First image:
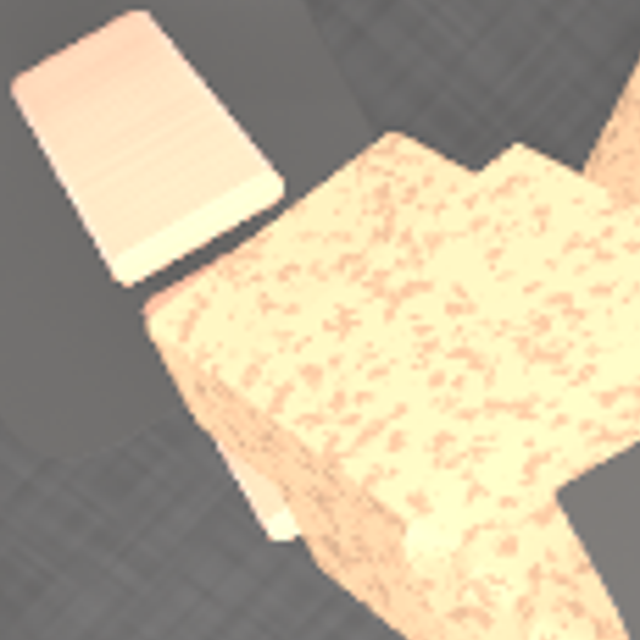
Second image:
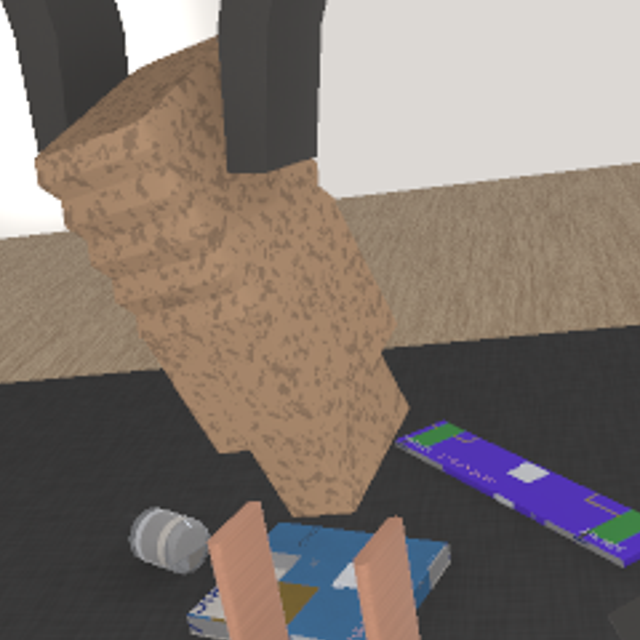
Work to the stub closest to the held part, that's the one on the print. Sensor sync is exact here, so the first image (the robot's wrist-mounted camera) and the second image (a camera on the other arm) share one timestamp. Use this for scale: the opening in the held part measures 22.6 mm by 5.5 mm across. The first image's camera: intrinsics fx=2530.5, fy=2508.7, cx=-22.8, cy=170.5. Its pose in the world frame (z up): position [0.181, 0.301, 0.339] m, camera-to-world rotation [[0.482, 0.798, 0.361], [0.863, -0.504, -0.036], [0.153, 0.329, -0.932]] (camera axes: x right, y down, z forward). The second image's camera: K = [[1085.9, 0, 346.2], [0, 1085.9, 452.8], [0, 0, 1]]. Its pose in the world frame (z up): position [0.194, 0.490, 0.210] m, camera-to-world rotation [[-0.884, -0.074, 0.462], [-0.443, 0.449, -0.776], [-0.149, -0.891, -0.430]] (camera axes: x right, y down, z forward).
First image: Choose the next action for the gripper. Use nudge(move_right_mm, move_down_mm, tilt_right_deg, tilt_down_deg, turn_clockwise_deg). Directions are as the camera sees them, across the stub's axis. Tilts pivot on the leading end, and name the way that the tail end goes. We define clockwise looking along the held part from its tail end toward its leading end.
nudge(-4.8, 2.7, -19, -3, 0)
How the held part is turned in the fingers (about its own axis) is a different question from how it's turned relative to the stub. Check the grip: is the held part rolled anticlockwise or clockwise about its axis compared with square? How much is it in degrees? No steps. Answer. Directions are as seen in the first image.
1.1° clockwise
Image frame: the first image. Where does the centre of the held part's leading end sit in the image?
(297, 278)
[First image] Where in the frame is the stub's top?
(197, 228)
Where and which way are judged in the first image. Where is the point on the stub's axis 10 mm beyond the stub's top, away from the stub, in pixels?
(220, 261)
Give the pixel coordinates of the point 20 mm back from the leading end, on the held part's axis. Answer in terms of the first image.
(418, 358)
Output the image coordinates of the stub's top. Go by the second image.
(378, 540)
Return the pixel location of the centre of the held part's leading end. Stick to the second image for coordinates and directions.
(352, 461)
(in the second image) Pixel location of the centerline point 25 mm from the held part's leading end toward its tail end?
(298, 367)
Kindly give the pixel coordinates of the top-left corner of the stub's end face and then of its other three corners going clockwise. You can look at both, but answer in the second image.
(389, 516), (404, 518), (366, 565), (350, 563)
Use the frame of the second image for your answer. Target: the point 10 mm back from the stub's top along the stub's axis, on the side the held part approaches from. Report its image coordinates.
(372, 500)
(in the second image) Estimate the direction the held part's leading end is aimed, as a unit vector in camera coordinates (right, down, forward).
[0.43, 0.74, 0.51]
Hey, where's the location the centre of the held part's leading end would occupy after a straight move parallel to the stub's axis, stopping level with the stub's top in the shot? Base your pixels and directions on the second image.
(368, 552)
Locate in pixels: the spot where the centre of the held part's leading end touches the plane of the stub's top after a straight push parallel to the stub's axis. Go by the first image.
(241, 202)
